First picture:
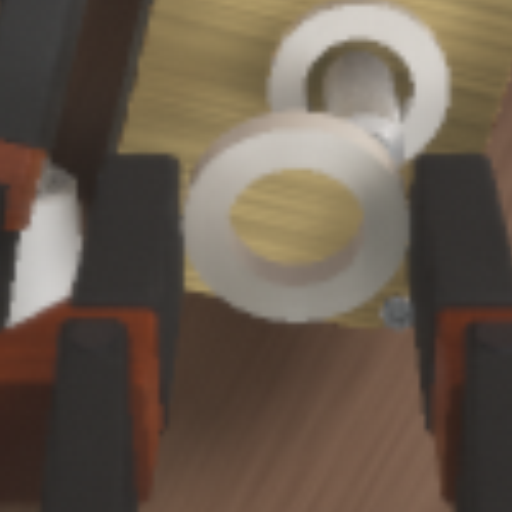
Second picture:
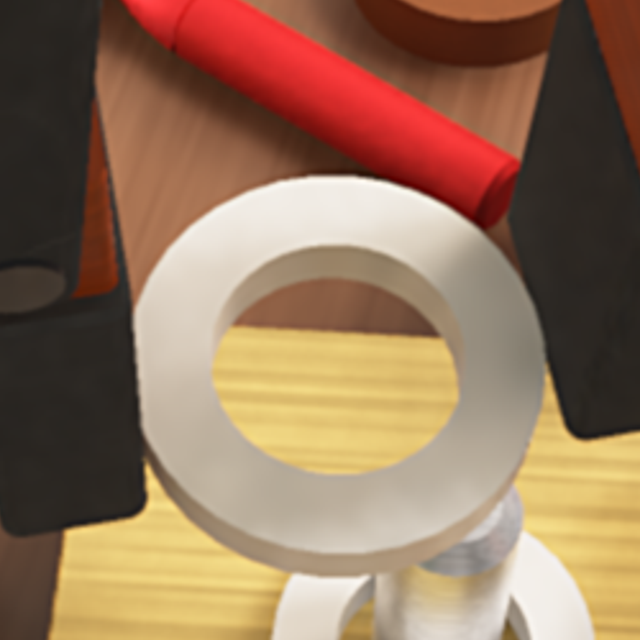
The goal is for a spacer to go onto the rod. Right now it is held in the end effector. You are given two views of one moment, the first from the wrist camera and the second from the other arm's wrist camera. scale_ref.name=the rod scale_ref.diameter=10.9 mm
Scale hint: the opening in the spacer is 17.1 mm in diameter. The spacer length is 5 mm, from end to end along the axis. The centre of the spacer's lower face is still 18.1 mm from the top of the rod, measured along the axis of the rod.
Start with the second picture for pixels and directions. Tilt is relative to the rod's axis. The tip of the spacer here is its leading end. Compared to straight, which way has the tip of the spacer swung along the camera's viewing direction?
Away from the camera
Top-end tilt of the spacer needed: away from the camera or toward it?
The top end needs tilting 6° away from the camera.
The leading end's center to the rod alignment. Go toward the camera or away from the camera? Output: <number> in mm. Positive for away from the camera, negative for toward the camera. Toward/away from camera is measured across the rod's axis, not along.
2.2
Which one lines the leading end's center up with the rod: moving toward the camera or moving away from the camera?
Away
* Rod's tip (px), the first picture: (366, 155)
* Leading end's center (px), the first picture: (295, 207)
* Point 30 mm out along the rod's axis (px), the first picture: (378, 255)
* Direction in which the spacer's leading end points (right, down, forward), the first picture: [0.00, -0.45, 0.89]
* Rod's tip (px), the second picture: (455, 501)
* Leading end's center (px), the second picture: (334, 387)
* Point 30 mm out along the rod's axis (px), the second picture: (487, 274)
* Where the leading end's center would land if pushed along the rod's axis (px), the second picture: (328, 514)
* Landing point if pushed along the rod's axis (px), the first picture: (295, 151)
